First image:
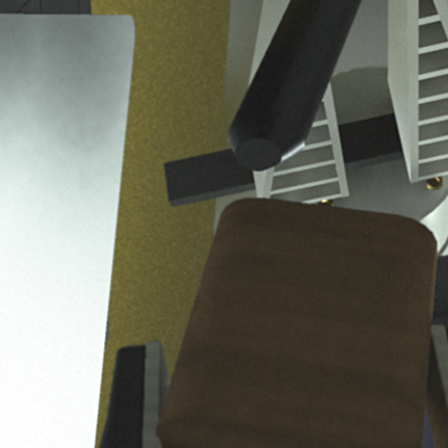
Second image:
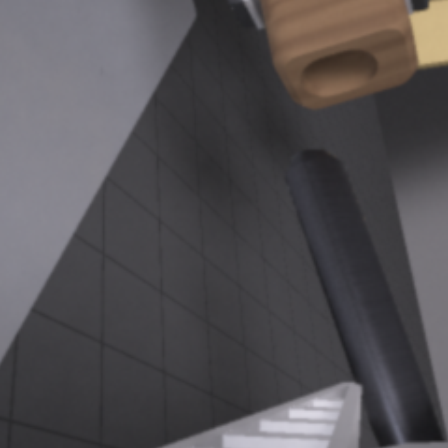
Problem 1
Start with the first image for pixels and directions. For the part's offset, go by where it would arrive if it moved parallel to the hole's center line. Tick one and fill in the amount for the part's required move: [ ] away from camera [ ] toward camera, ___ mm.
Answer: Away from camera, 1.0 mm

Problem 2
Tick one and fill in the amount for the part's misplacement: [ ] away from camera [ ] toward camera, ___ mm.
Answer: Toward camera, 1.0 mm

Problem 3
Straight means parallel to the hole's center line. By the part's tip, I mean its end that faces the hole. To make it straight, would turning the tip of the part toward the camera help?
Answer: Yes

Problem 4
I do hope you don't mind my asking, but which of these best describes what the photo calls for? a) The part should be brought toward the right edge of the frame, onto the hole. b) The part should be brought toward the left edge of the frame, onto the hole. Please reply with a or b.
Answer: a

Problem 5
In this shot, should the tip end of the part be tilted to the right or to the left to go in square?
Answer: It should be tilted to the right.

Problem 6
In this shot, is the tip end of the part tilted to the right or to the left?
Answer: It's tilted to the left.

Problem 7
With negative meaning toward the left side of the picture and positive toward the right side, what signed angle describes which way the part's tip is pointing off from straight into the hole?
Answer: -6°
